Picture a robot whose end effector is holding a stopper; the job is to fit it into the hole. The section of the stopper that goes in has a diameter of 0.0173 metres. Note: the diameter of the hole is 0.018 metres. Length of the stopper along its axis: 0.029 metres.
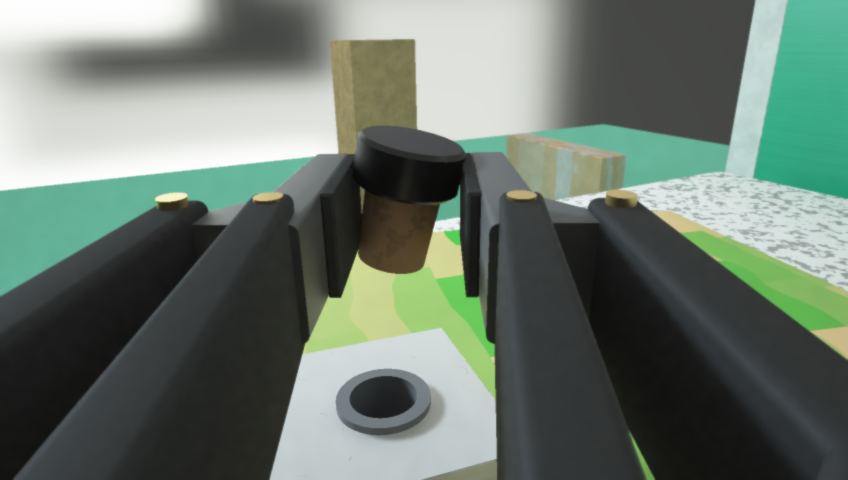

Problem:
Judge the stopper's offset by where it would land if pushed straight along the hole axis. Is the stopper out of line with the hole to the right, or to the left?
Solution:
right
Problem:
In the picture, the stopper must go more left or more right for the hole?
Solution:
More left
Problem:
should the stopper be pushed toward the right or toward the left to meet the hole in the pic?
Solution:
toward the left
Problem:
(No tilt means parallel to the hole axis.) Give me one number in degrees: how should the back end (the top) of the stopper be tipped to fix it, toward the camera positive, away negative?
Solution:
-4°
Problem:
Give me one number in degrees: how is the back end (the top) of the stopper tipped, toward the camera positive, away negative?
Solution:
+4°
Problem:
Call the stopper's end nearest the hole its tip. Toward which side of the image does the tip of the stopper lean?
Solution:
Left
